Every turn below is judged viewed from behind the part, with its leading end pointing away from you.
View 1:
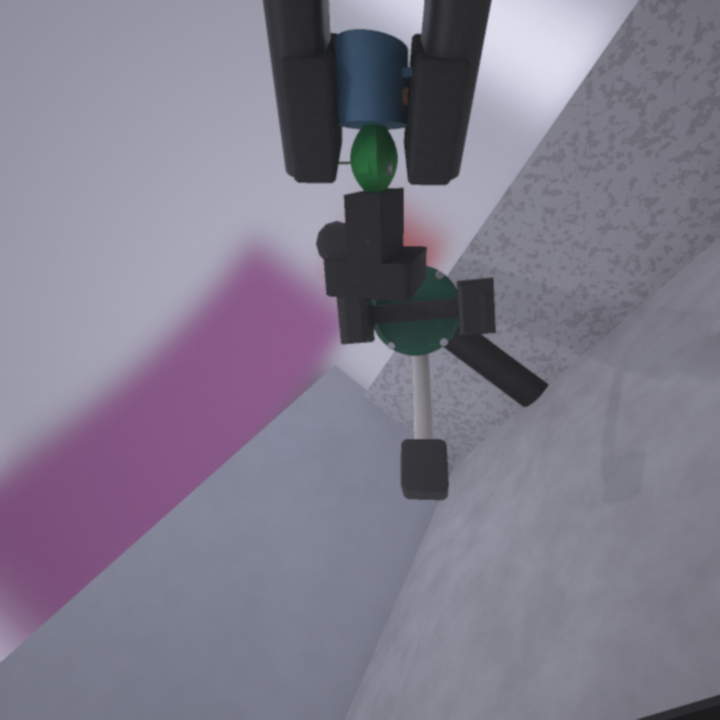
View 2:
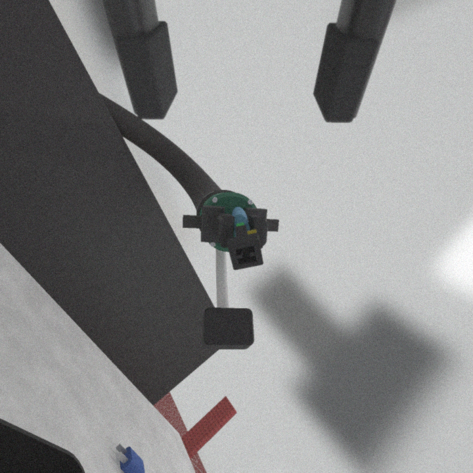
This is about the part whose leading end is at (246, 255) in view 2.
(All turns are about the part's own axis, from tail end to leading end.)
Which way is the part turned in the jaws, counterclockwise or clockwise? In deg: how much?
clockwise, 18 degrees
